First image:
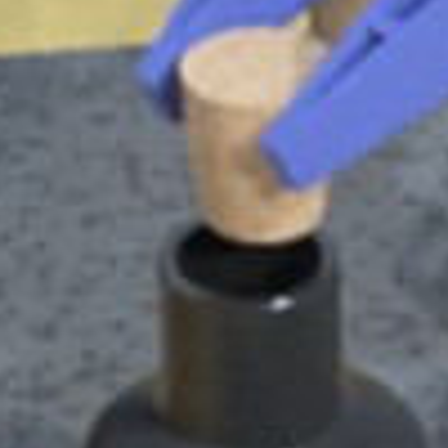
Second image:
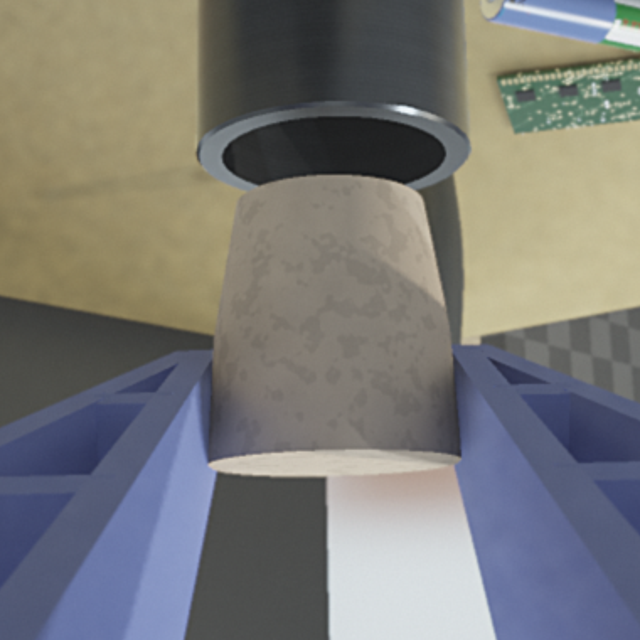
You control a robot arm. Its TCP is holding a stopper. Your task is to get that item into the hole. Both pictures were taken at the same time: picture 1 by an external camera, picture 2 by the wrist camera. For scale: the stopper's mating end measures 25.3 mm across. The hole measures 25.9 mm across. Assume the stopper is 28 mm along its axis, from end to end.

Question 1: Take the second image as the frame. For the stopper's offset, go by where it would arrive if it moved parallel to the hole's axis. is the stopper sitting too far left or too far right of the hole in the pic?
too far left
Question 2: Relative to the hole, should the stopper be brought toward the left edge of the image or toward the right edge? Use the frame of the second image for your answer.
It should be brought toward the right edge.
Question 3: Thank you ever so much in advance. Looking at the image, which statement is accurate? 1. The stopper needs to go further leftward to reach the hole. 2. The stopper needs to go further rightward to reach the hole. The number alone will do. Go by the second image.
2
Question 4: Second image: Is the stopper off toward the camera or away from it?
toward
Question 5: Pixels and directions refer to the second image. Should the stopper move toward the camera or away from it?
away
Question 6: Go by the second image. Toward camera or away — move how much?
4 mm away from the camera.
